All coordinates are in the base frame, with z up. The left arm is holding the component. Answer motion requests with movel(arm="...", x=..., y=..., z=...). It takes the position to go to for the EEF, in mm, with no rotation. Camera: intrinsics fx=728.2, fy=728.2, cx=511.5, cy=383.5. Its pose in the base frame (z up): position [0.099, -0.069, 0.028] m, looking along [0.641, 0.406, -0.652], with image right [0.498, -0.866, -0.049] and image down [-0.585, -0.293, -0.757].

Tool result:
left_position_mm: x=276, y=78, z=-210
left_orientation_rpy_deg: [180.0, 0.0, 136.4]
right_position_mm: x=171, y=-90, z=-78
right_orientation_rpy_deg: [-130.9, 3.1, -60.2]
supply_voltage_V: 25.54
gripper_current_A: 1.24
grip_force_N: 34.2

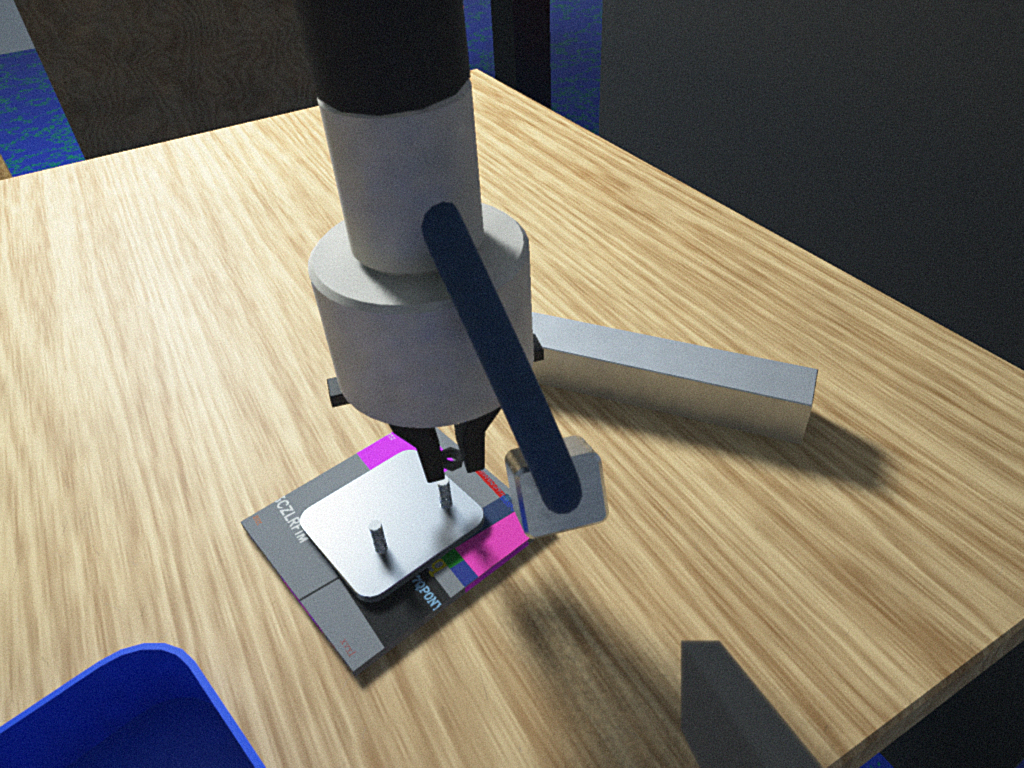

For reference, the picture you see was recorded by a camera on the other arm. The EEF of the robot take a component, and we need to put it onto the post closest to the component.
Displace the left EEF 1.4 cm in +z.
movel(arm="left", x=276, y=78, z=-196)
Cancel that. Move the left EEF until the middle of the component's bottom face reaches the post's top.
movel(arm="left", x=273, y=81, z=-220)
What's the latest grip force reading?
34.2 N
